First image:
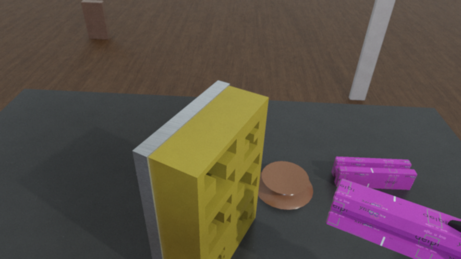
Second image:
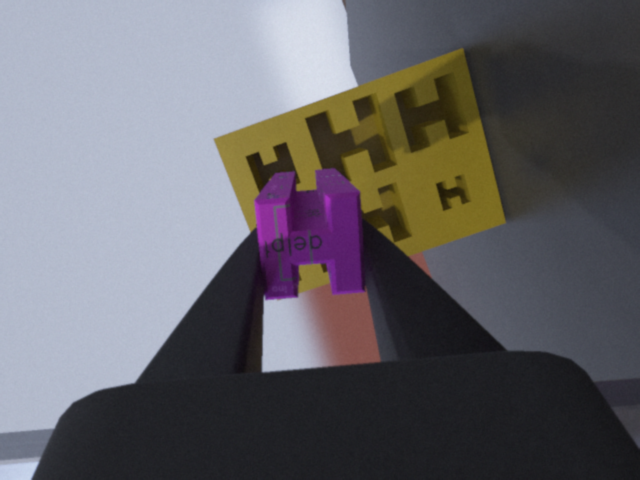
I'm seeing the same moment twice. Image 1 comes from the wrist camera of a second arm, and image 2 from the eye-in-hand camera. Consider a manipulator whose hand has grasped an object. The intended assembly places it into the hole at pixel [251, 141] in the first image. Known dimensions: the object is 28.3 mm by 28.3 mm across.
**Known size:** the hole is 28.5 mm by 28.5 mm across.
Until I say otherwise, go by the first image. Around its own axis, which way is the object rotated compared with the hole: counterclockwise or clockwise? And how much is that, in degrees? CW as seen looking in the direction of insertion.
clockwise, 15 degrees

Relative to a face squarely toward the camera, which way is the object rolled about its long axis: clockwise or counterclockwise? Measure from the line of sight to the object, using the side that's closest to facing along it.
counterclockwise

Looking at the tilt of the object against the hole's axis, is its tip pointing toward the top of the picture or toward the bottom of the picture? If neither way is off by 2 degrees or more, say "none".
none

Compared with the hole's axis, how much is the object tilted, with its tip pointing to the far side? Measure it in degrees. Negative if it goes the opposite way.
-1
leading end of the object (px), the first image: (333,200)
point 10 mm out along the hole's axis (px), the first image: (261,145)
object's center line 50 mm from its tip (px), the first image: (399,224)
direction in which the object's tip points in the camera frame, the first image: [-0.89, -0.30, 0.35]
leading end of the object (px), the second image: (307,199)
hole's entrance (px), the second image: (273,169)
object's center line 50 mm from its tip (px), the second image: (308,217)
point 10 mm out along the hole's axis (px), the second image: (272,171)
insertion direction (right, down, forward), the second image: [-0.03, -0.24, 0.97]
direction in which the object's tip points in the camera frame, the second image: [-0.03, -0.22, 0.97]
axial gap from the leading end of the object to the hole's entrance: 81 mm
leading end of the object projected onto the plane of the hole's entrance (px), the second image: (305,181)
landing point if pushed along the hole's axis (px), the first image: (243,165)

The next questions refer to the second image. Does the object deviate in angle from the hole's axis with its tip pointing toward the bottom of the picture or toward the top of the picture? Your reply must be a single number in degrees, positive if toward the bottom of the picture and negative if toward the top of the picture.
1
